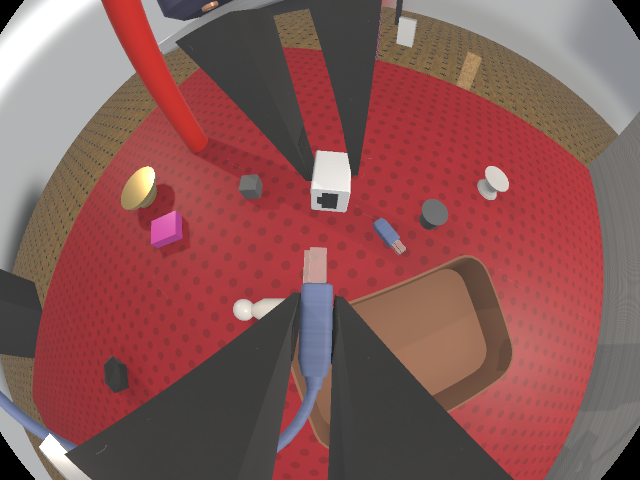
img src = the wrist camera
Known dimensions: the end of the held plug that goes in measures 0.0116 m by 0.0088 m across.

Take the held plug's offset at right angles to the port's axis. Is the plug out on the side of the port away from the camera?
Yes

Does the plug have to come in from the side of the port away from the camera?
Yes

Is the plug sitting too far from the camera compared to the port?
Yes

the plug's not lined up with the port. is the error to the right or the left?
to the left

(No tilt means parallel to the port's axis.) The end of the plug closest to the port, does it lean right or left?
It leans left.

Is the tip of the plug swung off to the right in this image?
No.

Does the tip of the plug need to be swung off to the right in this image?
Yes.
